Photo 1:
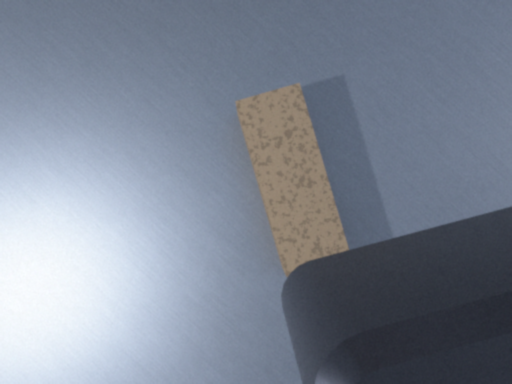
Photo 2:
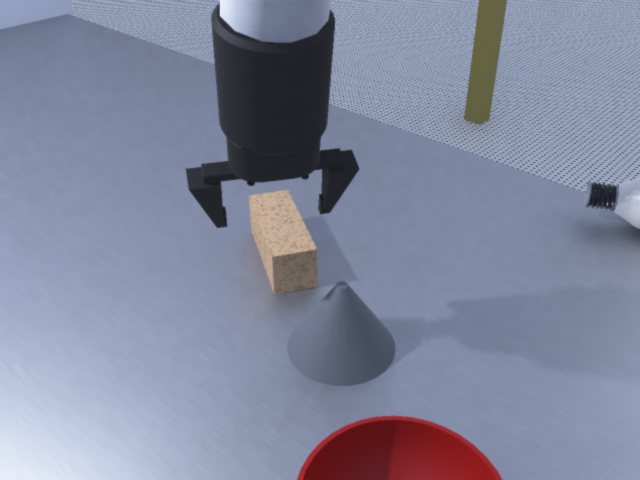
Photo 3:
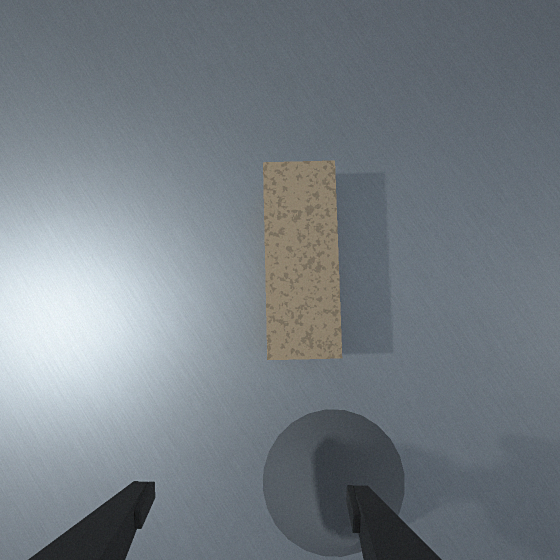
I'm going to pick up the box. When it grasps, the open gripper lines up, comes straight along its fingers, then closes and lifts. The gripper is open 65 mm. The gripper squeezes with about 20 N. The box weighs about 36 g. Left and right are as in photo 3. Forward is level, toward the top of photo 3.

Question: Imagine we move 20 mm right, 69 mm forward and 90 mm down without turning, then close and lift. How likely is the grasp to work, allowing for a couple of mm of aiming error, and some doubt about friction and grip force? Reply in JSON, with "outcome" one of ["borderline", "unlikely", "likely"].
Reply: {"outcome": "likely"}

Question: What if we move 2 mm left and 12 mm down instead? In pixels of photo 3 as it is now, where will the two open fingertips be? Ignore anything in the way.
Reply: (159, 475) and (335, 478)

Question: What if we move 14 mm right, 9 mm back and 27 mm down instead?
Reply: (210, 484) and (371, 487)

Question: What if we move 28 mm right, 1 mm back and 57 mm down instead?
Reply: (250, 441) and (387, 444)

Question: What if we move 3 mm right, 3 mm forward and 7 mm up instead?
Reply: (158, 488) and (358, 492)

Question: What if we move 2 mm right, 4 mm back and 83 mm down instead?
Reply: (205, 431) and (325, 434)
